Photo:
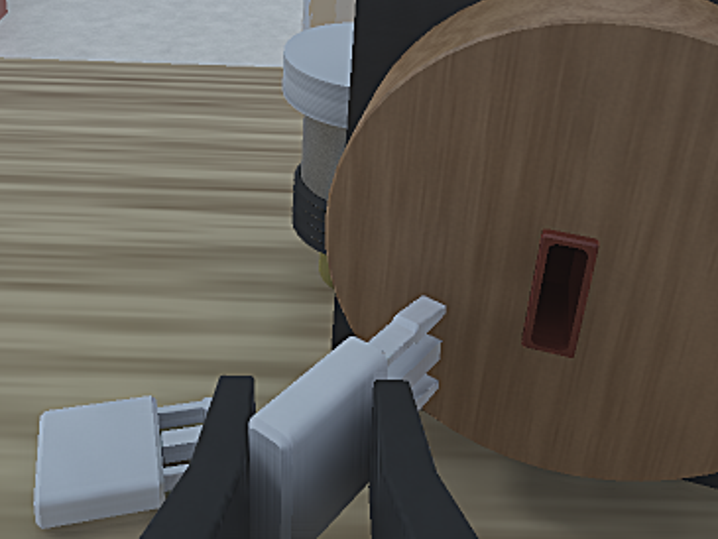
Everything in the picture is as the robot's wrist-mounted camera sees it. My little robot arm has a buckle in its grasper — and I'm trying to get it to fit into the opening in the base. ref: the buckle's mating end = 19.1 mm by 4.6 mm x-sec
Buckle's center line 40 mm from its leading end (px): [276, 488]
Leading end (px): [430, 342]
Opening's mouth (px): [558, 298]
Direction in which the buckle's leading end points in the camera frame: [0.64, -0.24, 0.73]

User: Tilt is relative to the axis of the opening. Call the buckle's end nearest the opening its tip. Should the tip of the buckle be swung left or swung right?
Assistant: It should be swung left.

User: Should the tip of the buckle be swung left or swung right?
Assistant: It should be swung left.
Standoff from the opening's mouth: 3.8 mm
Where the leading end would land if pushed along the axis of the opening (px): [433, 328]

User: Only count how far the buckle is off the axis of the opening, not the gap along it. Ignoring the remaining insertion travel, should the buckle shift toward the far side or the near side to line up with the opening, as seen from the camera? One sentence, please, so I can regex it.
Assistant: It should shift toward the near side.

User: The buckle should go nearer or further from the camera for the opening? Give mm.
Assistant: Nearer, 11.4 mm.

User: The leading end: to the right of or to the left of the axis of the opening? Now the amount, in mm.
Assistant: Left, 19.6 mm

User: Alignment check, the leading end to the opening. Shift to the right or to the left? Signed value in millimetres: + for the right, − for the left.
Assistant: +19.6

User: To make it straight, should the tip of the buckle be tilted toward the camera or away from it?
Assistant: The tip should be tilted 3° toward the camera.
